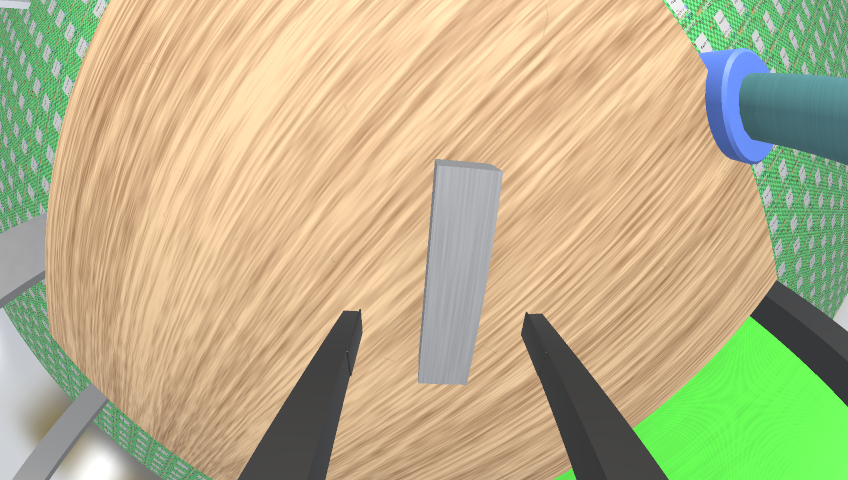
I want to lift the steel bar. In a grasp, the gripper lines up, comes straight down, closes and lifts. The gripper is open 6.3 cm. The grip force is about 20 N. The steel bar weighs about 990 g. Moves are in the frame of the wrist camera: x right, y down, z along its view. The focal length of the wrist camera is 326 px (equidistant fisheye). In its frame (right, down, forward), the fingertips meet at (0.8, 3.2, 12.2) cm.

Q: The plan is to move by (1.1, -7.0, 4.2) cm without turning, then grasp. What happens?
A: It swings in the fingers, since they grip too far from its center of mass.

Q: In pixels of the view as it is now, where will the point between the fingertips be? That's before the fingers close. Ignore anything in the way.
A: (461, 165)

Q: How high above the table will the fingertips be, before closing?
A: 1.5 cm

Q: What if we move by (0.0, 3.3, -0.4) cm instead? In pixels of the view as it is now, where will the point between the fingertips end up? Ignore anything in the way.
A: (443, 405)

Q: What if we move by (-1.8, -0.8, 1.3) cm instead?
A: (398, 296)

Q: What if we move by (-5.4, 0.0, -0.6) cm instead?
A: (302, 324)

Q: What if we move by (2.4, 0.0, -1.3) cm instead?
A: (515, 330)

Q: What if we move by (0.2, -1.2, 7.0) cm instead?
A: (439, 273)

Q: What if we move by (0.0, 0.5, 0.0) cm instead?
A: (443, 336)

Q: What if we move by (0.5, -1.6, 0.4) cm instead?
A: (456, 281)

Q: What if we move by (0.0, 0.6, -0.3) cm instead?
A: (444, 340)
